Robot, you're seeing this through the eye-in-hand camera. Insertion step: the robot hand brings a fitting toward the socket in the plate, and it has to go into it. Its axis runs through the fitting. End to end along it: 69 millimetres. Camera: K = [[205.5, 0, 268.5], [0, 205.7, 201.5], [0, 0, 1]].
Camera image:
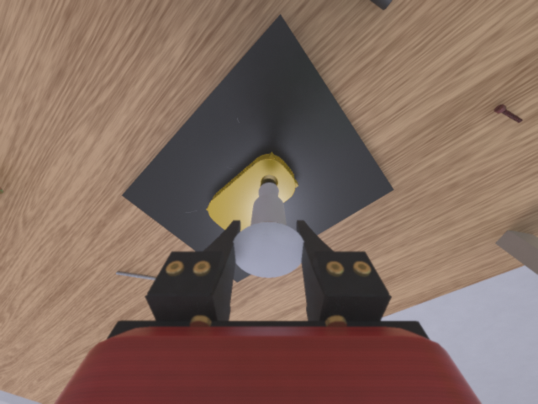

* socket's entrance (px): (269, 182)
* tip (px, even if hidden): (268, 185)
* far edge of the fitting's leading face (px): (267, 192)
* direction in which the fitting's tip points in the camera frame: [0.00, -0.49, 0.87]
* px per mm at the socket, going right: 1.2
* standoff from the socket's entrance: 17 mm
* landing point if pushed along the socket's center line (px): (269, 176)
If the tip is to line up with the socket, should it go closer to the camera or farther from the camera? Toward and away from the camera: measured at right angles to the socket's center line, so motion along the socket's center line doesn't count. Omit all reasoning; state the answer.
farther
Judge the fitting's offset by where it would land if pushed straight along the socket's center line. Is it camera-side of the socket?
Yes.
